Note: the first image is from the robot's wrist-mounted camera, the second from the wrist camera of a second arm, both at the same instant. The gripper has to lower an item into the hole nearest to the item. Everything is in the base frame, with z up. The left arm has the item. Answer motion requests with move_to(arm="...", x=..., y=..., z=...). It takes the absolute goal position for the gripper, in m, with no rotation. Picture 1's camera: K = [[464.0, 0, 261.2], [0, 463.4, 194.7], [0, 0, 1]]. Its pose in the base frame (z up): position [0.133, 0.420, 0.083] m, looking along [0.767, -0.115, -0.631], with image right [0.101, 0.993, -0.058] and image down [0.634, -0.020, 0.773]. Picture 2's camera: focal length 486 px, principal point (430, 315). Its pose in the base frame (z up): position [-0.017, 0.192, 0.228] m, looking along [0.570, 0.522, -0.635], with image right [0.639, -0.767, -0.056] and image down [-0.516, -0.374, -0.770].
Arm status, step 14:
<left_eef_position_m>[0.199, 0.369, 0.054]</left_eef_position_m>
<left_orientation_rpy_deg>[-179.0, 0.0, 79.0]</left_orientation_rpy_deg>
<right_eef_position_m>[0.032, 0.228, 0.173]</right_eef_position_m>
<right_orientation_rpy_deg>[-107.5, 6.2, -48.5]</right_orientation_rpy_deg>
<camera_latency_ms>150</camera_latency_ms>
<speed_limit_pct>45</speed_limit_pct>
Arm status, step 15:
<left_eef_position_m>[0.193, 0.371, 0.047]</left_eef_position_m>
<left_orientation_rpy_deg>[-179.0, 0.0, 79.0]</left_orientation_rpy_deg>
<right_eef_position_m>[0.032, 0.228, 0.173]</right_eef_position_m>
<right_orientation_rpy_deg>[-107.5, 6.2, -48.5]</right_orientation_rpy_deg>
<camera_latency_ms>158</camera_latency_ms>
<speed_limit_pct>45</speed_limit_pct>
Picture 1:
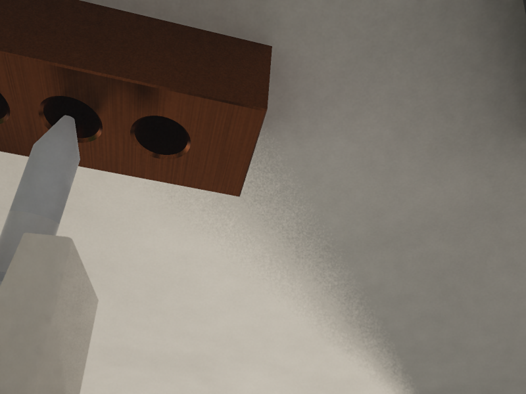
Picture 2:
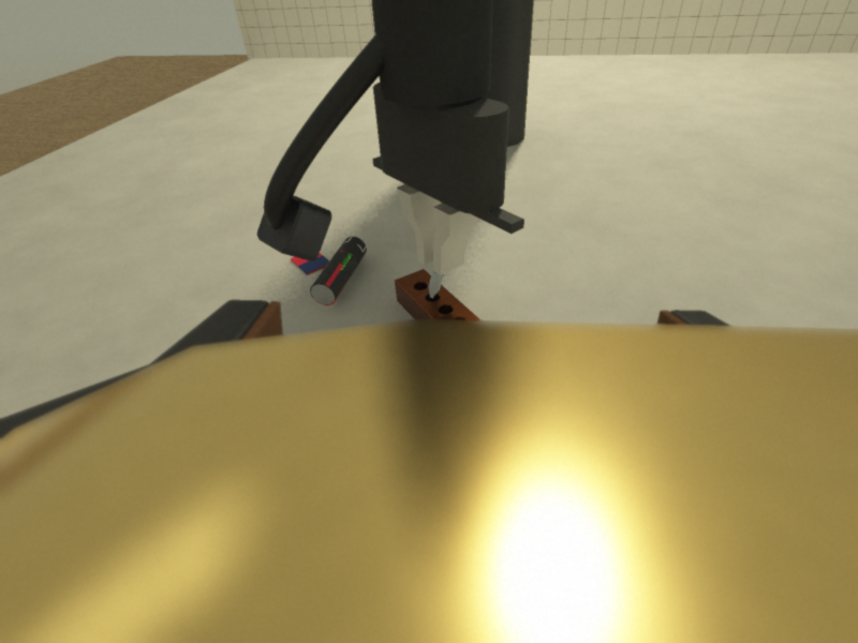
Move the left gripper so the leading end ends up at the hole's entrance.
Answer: move_to(arm="left", x=0.194, y=0.371, z=0.047)
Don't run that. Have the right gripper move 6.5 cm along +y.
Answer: move_to(arm="right", x=0.032, y=0.293, z=0.173)
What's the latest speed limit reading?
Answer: 45%
